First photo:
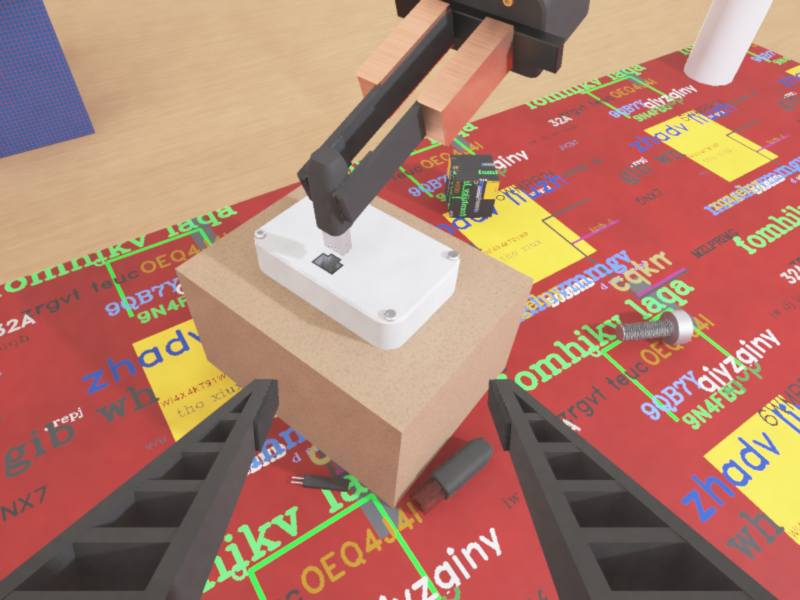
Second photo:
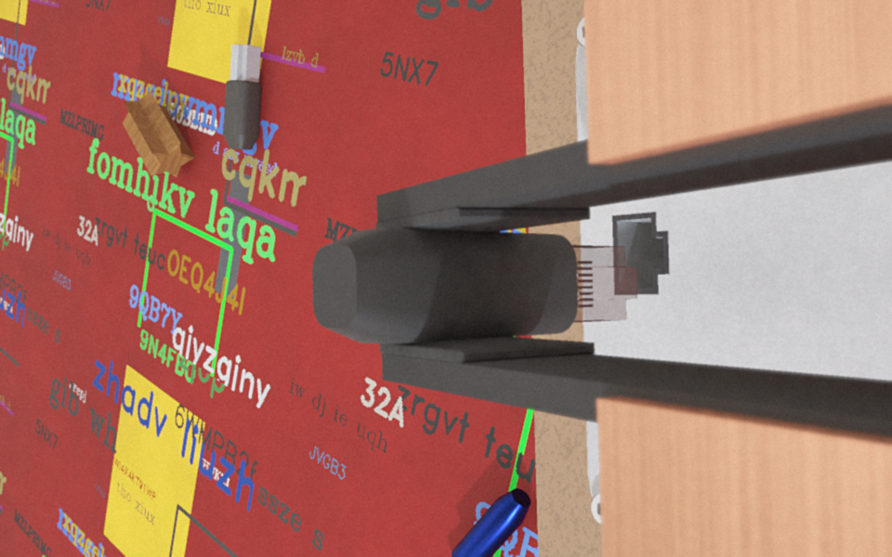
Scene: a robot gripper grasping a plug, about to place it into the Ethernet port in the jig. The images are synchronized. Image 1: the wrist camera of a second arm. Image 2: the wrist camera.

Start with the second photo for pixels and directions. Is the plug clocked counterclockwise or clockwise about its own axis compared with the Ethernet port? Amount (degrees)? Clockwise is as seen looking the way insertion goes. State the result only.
0 deg

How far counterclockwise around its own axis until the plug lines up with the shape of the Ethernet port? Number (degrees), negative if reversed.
0

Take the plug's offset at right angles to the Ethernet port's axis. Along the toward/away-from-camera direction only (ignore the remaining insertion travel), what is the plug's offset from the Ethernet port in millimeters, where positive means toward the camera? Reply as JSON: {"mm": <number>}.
{"mm": 3.1}

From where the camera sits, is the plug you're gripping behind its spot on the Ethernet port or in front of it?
In front

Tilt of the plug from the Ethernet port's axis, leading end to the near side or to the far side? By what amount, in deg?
5 deg to the near side

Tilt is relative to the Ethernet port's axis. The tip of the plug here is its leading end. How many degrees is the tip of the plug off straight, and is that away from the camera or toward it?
5°, toward the camera

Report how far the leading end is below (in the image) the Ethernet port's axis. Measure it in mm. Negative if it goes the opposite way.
4.8

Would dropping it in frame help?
No

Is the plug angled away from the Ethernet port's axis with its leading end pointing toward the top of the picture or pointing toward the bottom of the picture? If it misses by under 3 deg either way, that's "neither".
neither
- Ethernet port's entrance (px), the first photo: (327, 263)
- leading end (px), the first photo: (338, 247)
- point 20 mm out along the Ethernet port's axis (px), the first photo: (325, 232)
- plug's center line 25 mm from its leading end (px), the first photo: (332, 207)
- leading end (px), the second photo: (610, 283)
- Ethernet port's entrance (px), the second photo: (634, 254)
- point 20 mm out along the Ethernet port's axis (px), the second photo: (562, 253)
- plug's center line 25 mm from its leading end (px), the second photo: (496, 284)
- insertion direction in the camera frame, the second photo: [0.70, -0.01, 0.71]
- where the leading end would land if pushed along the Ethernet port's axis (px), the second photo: (650, 282)
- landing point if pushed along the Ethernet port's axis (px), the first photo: (339, 264)

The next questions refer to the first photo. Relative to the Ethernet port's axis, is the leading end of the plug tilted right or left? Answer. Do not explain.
right

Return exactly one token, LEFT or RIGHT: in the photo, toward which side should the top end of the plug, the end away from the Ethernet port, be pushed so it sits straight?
RIGHT
